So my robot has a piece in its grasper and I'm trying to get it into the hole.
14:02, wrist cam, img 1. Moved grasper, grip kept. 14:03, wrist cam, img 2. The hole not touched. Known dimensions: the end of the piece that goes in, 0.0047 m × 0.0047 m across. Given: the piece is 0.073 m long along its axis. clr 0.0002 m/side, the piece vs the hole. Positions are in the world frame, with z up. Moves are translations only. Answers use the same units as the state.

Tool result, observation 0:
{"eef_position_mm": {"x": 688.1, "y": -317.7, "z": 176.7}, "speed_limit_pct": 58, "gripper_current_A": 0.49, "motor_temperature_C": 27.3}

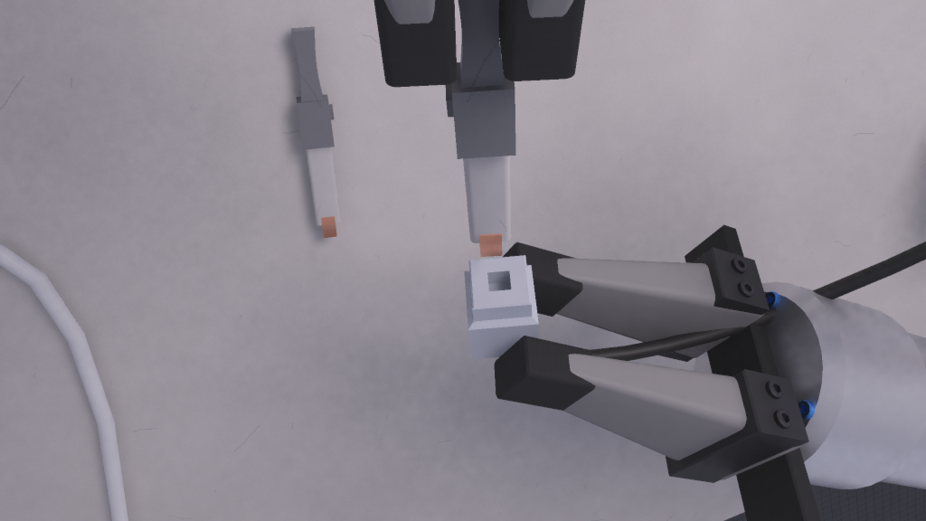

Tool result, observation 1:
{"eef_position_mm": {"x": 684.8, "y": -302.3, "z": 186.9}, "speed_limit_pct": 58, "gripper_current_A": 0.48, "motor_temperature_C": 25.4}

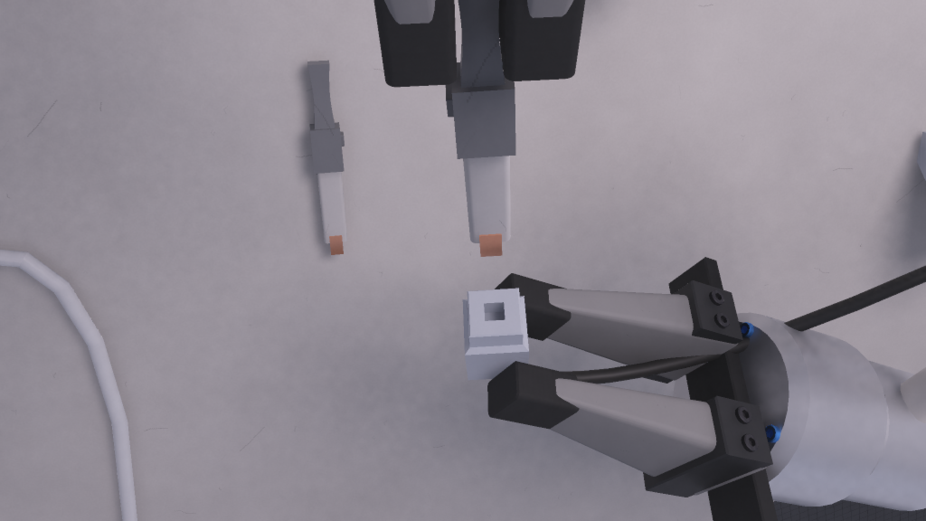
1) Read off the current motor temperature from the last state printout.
25.4 C
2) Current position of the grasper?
{"x": 684.8, "y": -302.3, "z": 186.9}
